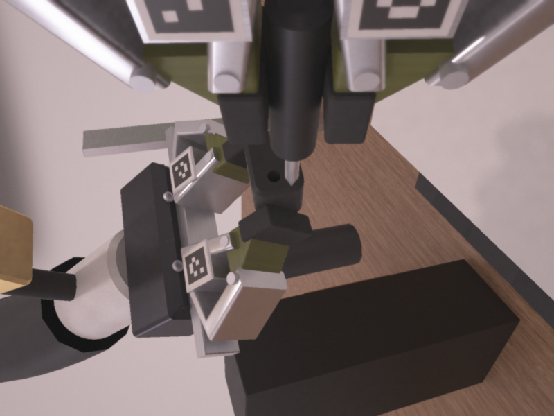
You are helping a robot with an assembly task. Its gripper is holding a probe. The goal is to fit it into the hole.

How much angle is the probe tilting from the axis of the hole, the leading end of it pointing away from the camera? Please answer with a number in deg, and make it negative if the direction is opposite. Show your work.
Leading end at (291,184)
50 mm back along its center line: (295,83)
If it were straight, that would be at (294,83)
The difference has a component of 0.0 px closer to the camera
At about 3.6 px/mm, that's 0.0 / 3.6 = 0.0 mm
Its back end leans asin(0.0 / 50) = 0° that way
=> 0
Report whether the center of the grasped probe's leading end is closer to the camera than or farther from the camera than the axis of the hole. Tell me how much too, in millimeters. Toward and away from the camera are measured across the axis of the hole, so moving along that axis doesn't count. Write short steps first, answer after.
Leading end at (291,184), hole at (274,176)
Gap along the axis ≈ 10.7 mm
Pushed straight in, it lands at (290,198)
Its miss has a component of 22.5 px closer to the camera
Scale that way ≈ 2.53 px/mm
Offset = 22.5 / 2.53 = 8.9 mm
=> Closer, 8.9 mm
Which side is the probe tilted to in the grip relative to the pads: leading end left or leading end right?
Left
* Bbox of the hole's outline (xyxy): [267, 170, 280, 182]
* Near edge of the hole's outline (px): (274,182)
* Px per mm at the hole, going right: 2.8
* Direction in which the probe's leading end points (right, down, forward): [0.01, 0.40, 0.92]
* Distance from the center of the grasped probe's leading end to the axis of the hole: 10.7 mm
